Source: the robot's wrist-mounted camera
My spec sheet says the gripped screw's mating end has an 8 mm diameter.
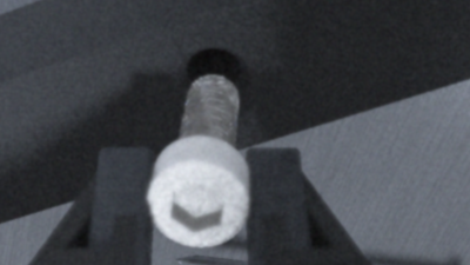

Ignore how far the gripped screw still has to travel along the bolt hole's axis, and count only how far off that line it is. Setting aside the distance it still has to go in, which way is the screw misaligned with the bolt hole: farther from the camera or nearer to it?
Nearer

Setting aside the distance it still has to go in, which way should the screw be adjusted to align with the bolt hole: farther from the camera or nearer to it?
Farther

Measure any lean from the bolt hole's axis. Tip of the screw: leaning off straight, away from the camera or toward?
Away

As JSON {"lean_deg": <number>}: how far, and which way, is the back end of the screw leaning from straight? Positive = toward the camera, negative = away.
{"lean_deg": 14.8}

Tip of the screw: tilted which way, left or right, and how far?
4.2° to the right

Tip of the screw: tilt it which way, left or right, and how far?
4.2° to the left

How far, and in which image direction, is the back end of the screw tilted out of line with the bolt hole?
4.2° to the left
